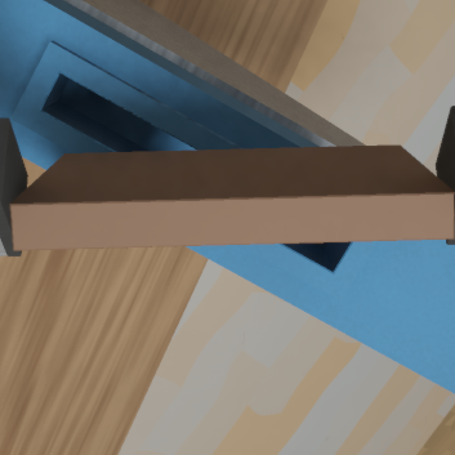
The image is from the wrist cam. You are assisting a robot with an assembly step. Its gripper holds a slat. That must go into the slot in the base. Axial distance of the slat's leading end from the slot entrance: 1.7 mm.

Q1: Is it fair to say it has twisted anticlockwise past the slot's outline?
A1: Yes
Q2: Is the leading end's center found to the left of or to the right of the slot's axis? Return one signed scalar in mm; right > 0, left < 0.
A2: +6
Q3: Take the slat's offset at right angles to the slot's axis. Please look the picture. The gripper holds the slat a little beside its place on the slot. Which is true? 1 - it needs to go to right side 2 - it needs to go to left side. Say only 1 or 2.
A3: 2
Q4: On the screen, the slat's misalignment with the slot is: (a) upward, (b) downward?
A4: (a) upward
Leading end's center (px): [232, 166]
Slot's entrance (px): [199, 175]
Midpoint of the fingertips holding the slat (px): [232, 210]
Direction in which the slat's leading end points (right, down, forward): [-0.01, -0.25, 0.97]
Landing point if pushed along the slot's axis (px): [232, 165]
